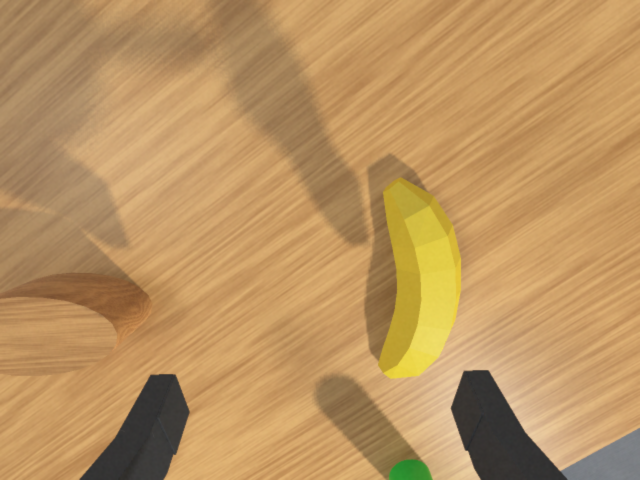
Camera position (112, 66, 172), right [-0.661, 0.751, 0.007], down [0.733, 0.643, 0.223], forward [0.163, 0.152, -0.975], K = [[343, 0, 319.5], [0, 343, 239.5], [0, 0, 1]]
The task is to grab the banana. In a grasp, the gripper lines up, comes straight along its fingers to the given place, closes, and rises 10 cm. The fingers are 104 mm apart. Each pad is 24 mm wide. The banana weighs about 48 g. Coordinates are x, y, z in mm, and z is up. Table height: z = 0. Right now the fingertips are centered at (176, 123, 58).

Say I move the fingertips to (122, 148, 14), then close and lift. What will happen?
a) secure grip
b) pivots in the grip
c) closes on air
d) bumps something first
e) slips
a

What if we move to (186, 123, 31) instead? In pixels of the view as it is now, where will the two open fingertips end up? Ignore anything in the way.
(192, 369) and (417, 366)

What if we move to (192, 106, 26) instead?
(158, 351) and (379, 348)

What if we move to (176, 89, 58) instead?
(108, 340) and (393, 337)

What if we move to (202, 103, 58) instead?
(101, 409) and (372, 406)

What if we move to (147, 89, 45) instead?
(169, 273) and (437, 270)

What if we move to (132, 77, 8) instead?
(200, 210) and (416, 208)

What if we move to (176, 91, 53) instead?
(120, 338) and (394, 335)
